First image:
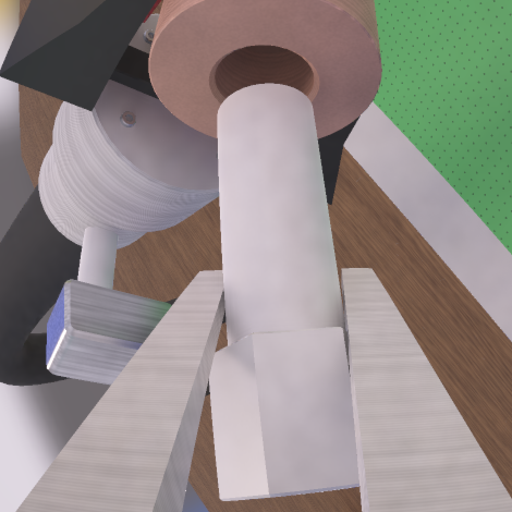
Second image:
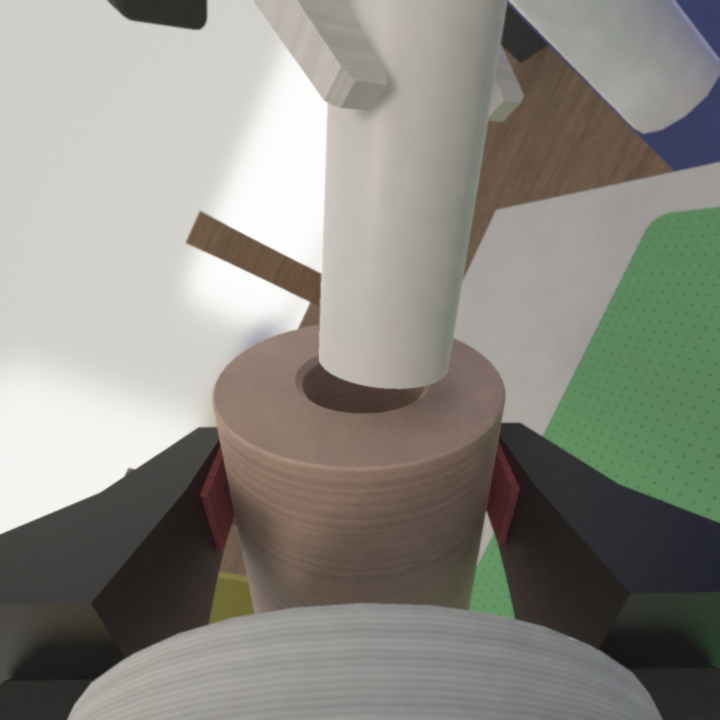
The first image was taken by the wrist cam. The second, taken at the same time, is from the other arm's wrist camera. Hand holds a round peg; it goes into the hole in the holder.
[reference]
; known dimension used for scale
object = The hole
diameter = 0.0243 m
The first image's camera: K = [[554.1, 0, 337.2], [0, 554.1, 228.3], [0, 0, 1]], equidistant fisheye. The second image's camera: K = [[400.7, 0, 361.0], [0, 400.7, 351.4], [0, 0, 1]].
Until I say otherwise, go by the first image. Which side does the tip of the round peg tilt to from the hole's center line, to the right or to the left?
Left
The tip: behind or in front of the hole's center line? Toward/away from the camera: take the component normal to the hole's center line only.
Behind
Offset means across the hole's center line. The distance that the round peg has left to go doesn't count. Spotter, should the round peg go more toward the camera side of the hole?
Yes
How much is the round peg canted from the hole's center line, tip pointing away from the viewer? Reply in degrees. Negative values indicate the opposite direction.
1
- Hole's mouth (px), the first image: (264, 84)
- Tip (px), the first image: (265, 116)
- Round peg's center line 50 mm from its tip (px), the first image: (284, 312)
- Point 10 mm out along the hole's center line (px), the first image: (262, 116)
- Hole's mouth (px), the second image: (363, 374)
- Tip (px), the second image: (383, 359)
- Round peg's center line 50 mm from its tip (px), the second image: (415, 23)
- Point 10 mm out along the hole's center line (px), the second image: (363, 328)
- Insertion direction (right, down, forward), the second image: [0.01, 0.90, 0.43]
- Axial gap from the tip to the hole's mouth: 5.5 mm
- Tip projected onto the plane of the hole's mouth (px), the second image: (383, 385)
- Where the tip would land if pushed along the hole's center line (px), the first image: (266, 99)
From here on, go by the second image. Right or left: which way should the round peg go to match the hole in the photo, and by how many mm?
Left, 3.8 mm
